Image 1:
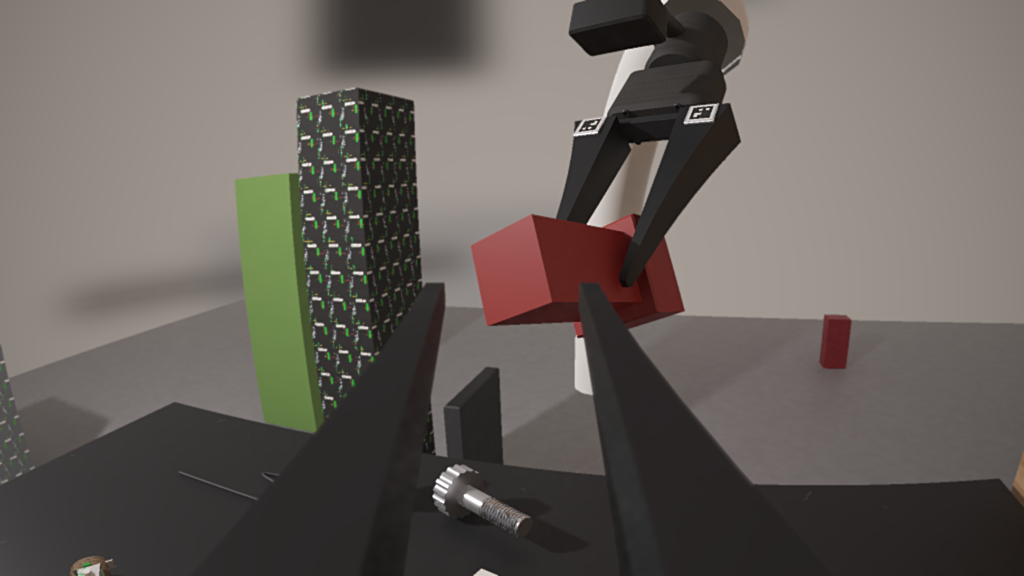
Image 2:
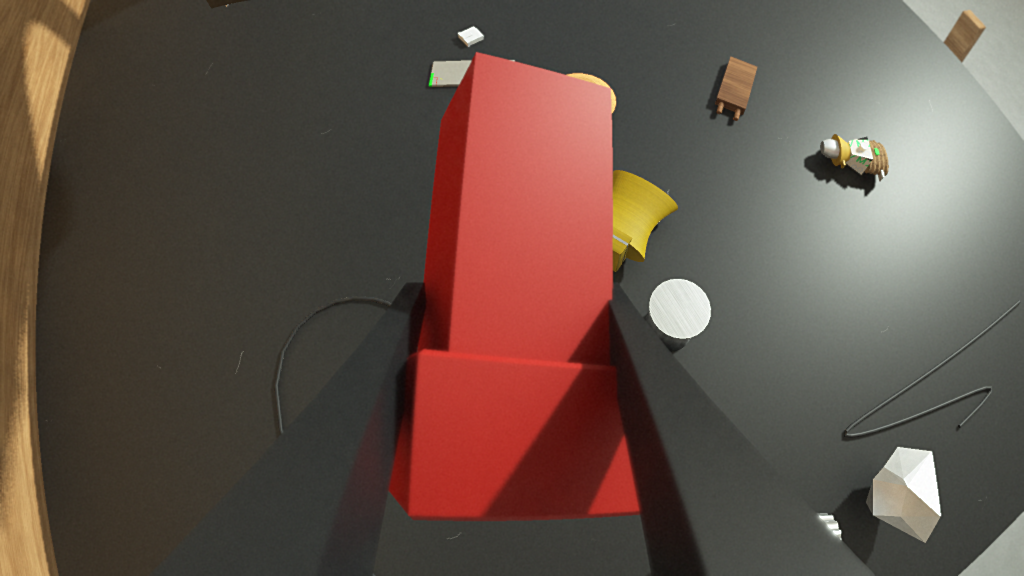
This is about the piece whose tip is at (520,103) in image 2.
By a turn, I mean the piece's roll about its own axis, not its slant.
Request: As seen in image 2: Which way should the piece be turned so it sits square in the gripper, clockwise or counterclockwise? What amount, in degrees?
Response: counterclockwise, 20 degrees
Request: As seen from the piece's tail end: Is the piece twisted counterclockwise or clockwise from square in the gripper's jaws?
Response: clockwise
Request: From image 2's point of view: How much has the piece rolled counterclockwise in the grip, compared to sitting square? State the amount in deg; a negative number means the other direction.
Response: -20
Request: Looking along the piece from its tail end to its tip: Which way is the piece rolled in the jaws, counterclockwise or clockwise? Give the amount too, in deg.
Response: clockwise, 20 degrees
